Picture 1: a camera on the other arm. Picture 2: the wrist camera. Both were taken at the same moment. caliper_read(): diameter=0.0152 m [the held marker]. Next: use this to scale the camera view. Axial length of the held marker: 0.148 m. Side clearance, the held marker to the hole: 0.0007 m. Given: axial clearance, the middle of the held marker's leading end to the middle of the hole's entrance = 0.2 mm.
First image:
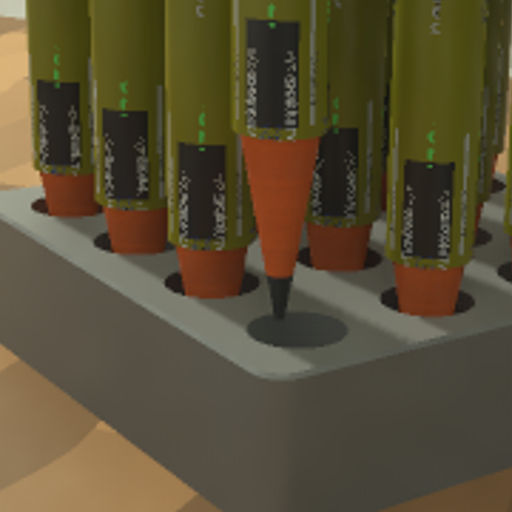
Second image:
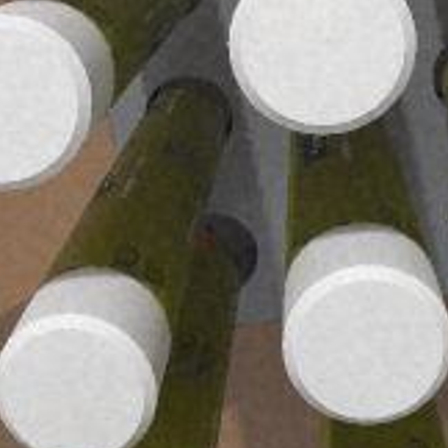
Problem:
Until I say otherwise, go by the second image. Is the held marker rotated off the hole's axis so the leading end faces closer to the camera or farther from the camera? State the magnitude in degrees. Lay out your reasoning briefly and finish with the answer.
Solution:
Leading end at (209, 229)
50 mm back along its center line: (185, 321)
If it were straight, that would be at (186, 323)
The difference has a component of 2.0 px closer to the camera
At about 6.13 px/mm, that's 2.0 / 6.13 = 0.3 mm
Its rear end leans asin(0.3 / 50) = 0° that way
Final answer: 0°
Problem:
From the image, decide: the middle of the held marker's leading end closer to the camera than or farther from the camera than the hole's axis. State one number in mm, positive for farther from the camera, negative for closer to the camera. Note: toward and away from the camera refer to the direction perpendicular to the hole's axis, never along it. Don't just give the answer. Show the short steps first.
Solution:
The second image: leading end at (209, 229), hole at (214, 255)
The first image: leading end at (279, 318), hole at (297, 329)
Let g be the gap along the axis, d the offset away from the second image's camera, and s the offset to the right in the second image
s ≈ -2.1 mm
In the second image it looks -4.6 mm out along the axis: 0.31 g + 0.95 d + 0.01 s = -4.6
In the first image it looks 1.7 mm out along the axis: 0.93 g - 0.36 d + 0.07 s = 1.7
Solving: g = 0.1 mm, d = -4.9 mm
Final answer: -4.9
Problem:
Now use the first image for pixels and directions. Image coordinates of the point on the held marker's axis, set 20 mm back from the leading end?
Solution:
(280, 202)
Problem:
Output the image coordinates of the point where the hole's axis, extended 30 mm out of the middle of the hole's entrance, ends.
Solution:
(300, 151)
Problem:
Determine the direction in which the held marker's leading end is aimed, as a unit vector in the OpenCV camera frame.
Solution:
[-0.05, 0.94, 0.33]
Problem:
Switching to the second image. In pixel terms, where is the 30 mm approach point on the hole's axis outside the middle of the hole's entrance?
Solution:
(203, 309)
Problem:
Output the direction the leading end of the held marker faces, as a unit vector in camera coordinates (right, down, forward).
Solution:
[0.00, -0.50, 0.86]
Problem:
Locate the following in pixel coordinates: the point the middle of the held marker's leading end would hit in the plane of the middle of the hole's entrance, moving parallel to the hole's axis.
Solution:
(209, 229)
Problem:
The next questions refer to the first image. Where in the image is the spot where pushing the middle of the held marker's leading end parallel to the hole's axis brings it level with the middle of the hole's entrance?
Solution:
(279, 319)
